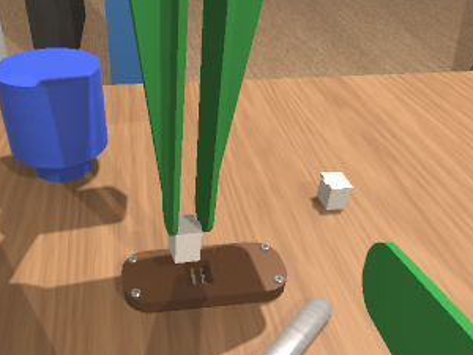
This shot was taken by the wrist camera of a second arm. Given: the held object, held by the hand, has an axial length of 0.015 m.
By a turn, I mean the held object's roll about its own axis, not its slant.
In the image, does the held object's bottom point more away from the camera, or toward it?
Away
